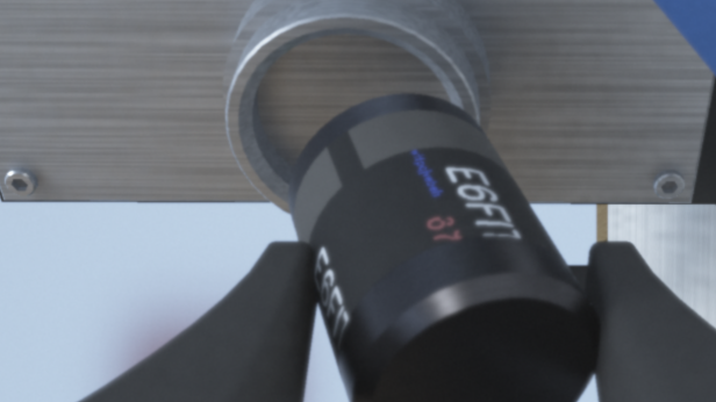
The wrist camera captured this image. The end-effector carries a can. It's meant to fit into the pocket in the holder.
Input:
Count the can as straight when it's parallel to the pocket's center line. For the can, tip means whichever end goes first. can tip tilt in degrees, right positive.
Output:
-18
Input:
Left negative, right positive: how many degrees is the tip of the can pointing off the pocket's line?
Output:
-18°
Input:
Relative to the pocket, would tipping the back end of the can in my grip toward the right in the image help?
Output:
No
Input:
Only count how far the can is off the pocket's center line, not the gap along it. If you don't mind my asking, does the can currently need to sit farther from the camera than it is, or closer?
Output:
farther
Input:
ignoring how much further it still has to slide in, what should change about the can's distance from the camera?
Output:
make it farther
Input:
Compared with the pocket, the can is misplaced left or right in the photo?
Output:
Right
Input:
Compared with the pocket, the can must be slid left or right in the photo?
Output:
Left
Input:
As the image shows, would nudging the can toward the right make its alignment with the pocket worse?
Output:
Yes
